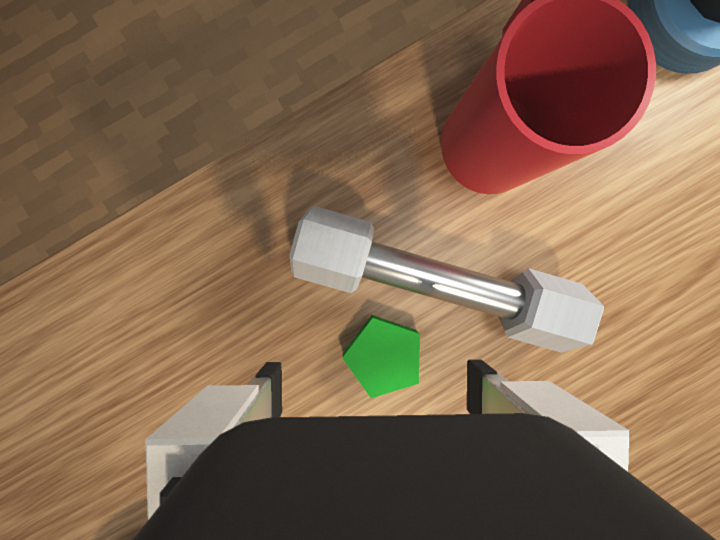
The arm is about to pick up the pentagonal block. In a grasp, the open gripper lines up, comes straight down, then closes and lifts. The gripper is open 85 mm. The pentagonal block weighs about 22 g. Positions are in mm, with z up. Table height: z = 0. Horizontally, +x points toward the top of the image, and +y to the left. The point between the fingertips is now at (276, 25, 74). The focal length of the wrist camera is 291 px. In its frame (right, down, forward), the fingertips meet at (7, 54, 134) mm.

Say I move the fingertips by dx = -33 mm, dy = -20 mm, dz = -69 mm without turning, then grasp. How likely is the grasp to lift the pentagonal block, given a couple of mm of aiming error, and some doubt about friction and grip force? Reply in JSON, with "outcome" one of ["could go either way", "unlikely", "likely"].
{"outcome": "could go either way"}

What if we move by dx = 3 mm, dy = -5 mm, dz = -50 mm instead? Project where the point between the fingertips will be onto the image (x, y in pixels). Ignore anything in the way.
(376, 346)

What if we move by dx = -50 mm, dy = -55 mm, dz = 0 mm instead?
(490, 489)

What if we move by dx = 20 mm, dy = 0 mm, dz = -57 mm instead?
(368, 317)

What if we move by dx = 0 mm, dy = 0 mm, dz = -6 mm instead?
(374, 380)

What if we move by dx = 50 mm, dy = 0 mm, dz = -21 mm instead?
(372, 275)

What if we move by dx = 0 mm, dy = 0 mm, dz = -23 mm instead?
(371, 368)
